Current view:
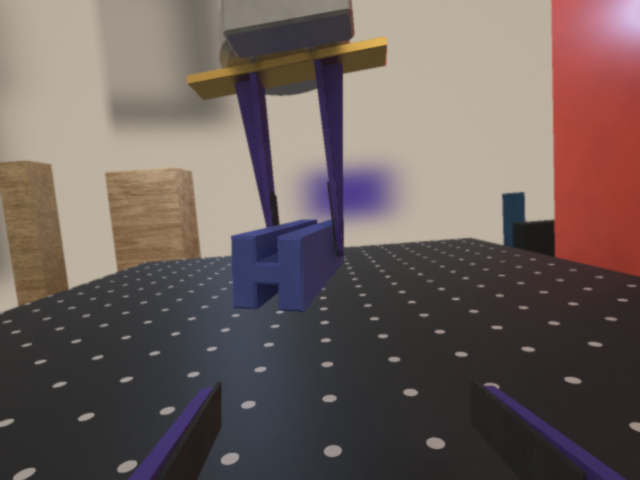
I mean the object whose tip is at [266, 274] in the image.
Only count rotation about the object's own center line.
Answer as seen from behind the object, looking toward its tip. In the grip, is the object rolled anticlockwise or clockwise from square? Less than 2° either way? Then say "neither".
Anticlockwise

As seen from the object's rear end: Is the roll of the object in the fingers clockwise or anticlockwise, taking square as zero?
Anticlockwise
